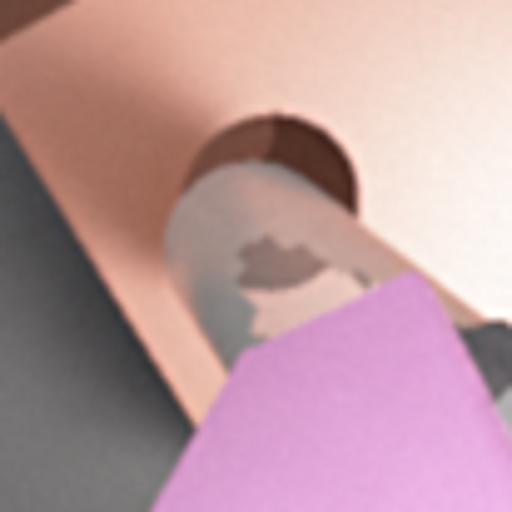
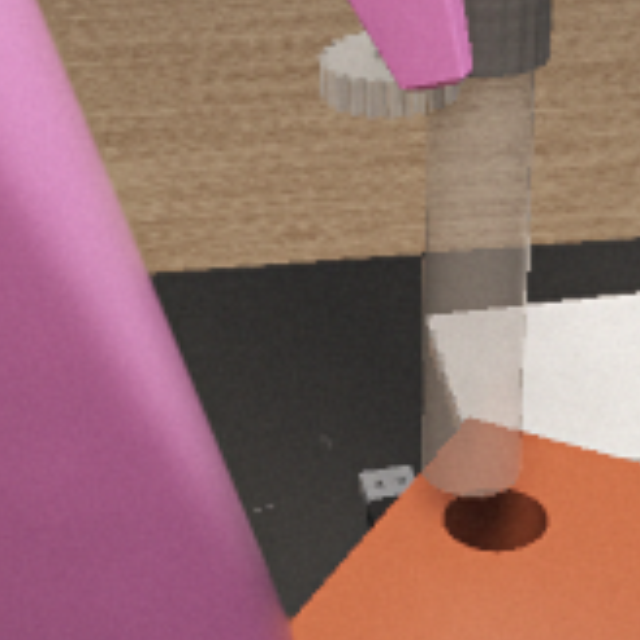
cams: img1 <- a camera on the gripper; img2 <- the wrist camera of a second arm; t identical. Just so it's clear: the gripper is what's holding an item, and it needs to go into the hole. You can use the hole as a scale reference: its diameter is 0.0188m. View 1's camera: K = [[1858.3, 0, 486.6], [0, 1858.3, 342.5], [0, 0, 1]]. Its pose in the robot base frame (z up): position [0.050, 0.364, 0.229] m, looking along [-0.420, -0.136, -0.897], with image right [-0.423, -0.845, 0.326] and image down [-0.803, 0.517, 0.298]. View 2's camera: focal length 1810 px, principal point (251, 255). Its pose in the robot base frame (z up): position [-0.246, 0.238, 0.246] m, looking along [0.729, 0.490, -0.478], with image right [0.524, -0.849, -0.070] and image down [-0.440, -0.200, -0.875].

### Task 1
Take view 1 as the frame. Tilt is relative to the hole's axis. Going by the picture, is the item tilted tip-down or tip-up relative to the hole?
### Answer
tip-down
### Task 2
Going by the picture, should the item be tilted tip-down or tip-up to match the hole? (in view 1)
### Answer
tip-up
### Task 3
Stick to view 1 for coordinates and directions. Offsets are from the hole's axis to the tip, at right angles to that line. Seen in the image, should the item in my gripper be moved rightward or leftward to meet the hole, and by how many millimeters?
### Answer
Rightward, 4.2 mm
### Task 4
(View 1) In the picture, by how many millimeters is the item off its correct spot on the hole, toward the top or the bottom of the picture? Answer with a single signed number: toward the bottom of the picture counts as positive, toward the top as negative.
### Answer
+2.2 mm
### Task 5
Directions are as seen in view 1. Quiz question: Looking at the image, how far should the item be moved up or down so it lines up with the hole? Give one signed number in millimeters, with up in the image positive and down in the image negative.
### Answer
+2.2 mm
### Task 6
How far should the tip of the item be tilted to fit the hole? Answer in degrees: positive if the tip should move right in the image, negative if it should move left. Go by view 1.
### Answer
-2°
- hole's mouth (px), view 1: (272, 203)
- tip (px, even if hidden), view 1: (250, 248)
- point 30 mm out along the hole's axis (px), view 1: (348, 282)
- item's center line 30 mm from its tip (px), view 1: (312, 315)
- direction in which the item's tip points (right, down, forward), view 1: [-0.29, -0.23, 0.93]
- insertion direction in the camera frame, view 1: [-0.33, -0.30, 0.90]
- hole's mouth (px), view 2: (495, 518)
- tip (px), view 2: (470, 474)
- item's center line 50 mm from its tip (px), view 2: (477, 217)
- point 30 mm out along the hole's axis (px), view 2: (494, 377)
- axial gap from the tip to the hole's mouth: 0.83 cm
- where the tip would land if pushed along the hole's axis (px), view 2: (471, 512)
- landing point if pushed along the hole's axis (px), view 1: (233, 227)
